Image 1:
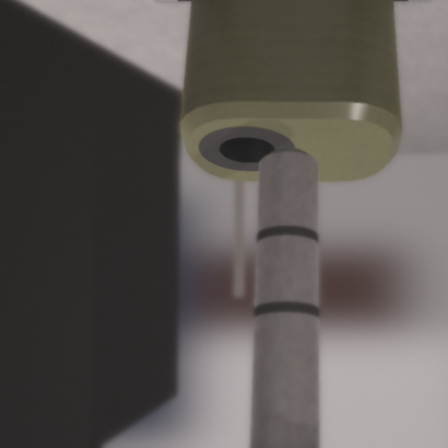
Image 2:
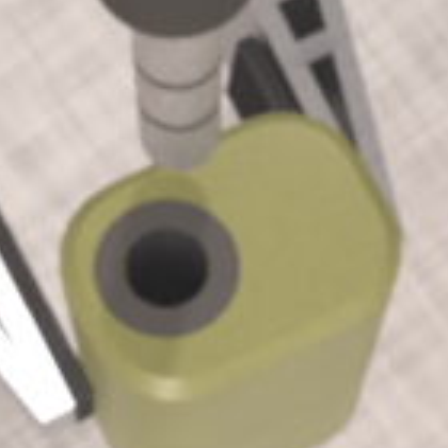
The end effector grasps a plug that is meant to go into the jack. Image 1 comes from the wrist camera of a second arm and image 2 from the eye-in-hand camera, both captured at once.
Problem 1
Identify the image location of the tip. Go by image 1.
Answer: (288,157)
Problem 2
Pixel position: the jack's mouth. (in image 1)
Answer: (247,150)
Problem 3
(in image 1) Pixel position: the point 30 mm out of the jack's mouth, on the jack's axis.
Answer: (236,412)
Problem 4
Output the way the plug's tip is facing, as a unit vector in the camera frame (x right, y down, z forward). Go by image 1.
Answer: [0.00, -0.91, 0.42]
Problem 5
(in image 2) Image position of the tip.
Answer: (180,138)
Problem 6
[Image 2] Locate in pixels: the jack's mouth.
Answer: (166,267)
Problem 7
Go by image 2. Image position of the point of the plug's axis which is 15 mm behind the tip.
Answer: (177,58)
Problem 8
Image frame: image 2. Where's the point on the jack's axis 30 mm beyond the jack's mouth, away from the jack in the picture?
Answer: (158,122)
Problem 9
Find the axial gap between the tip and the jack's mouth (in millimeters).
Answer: 5
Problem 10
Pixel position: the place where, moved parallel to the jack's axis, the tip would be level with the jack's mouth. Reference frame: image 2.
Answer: (180,160)
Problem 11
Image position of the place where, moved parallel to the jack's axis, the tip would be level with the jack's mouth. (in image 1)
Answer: (289,118)
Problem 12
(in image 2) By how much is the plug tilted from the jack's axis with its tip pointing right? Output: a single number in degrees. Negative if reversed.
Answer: 0
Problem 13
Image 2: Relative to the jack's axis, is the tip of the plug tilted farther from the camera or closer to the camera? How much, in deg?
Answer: 0°
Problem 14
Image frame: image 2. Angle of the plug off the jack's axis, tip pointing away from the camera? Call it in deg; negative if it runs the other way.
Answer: 0
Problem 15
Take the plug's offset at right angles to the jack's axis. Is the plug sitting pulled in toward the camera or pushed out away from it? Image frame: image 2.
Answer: Pushed out away from the camera, 9 mm.
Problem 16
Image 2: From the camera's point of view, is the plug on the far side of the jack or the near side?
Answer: The far side
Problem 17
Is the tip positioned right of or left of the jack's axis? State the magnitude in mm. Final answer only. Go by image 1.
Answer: 5 mm right
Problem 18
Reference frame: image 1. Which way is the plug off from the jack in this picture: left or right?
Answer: right
